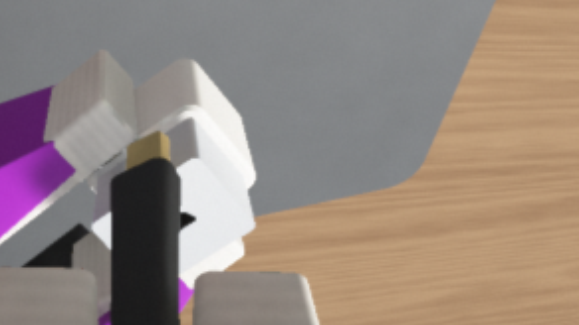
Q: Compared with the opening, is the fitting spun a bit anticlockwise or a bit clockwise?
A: clockwise
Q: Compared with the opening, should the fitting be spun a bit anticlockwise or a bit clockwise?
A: anticlockwise
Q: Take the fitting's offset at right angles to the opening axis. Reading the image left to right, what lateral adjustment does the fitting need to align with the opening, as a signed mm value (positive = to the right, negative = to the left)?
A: +3 mm
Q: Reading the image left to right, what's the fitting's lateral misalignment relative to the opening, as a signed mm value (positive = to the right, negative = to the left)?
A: -3 mm
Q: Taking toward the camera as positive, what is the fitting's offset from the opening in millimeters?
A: 12 mm
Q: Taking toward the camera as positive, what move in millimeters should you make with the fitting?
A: -12 mm
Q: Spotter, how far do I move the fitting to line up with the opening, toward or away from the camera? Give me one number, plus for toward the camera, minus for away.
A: -12 mm
